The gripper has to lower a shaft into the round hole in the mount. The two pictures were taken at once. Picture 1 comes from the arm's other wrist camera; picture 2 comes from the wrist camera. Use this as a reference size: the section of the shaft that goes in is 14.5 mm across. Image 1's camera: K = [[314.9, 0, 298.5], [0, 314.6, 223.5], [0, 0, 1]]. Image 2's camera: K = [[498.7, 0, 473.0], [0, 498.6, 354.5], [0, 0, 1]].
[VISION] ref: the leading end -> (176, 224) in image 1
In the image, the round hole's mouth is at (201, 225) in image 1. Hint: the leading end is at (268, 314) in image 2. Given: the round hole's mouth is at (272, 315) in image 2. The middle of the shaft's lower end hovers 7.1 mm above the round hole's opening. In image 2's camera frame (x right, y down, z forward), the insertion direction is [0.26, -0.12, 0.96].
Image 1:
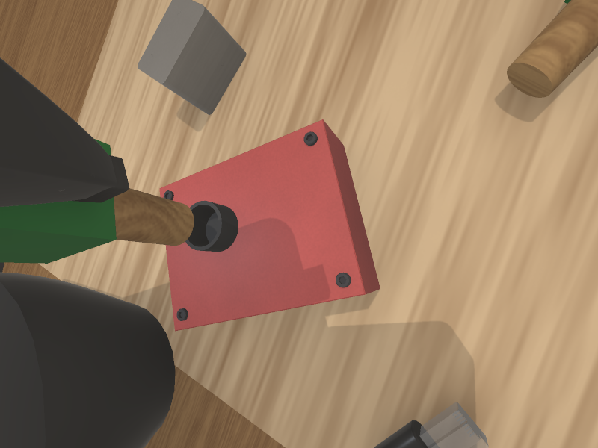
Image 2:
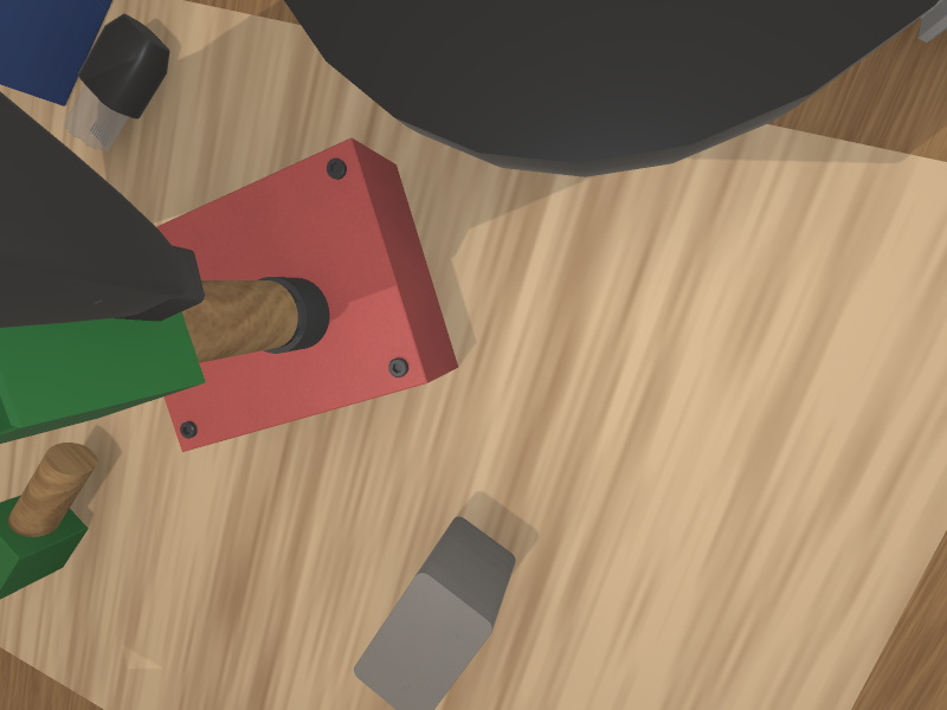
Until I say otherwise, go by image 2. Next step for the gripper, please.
Swing the shaft's back end 2° toward the camera, pivoting on its leading end. Shift the shaft 4 mm away from the camera. Then guide it straight in.
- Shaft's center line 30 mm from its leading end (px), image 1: (87, 207)
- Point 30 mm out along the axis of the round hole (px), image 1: (123, 212)
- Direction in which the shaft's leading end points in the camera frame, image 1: [0.37, 0.14, 0.92]
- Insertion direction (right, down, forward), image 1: [0.41, 0.12, 0.91]
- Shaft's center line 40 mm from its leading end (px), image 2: (70, 333)
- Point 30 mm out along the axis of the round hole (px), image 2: (160, 323)
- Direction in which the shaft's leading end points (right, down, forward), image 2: [0.29, -0.14, 0.95]
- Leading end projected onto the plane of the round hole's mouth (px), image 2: (289, 313)
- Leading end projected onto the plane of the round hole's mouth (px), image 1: (191, 226)
